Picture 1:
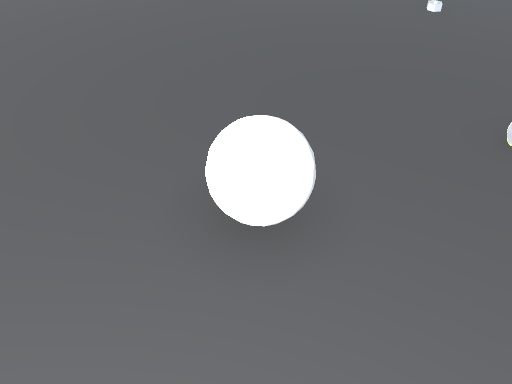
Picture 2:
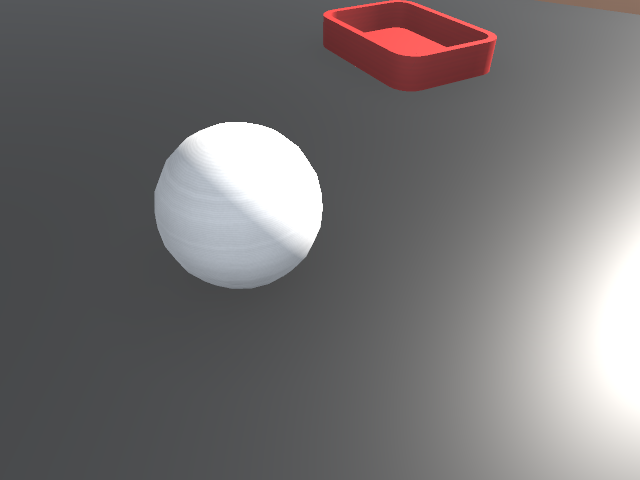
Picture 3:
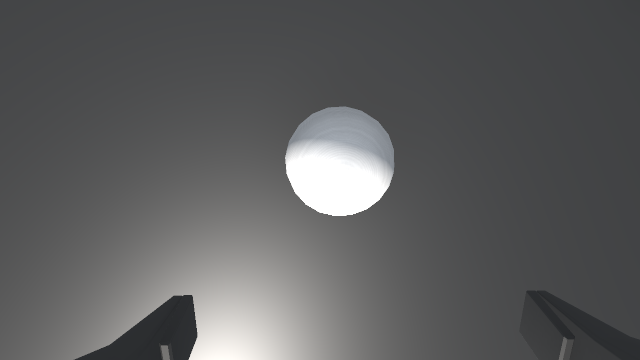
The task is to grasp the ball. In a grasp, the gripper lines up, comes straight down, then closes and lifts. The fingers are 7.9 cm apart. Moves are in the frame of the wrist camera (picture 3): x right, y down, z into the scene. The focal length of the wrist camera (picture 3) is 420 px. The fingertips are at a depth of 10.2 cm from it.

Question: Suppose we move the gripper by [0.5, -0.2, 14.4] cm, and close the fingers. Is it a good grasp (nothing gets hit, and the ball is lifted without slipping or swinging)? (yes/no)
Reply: no

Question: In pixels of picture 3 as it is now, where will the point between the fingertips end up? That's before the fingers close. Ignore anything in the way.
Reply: [344, 231]
